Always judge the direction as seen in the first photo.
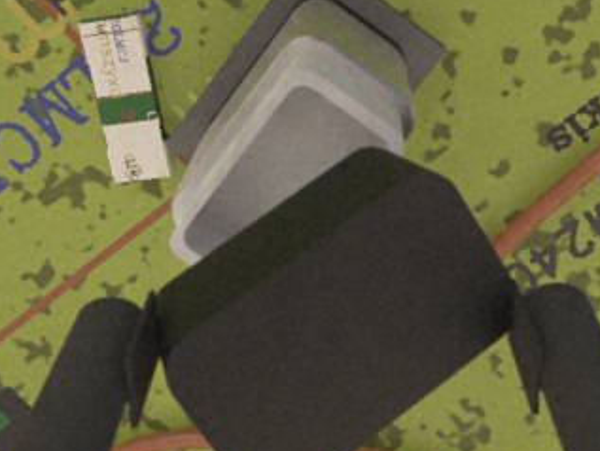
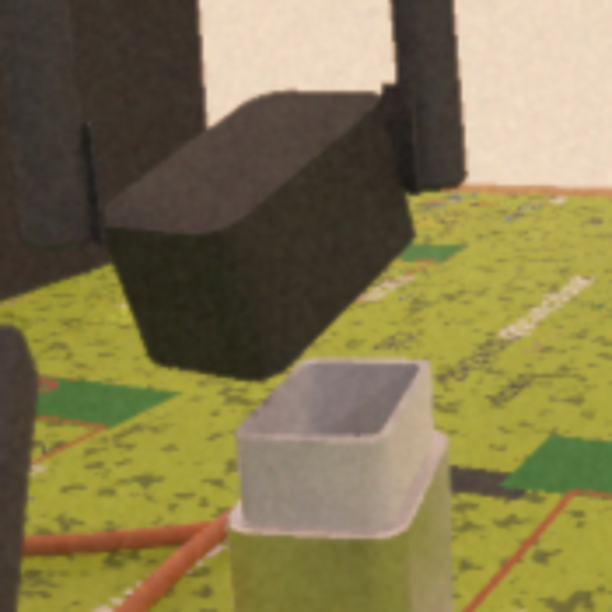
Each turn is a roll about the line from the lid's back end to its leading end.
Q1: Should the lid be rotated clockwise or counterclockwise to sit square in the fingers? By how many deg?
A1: Clockwise, 31°
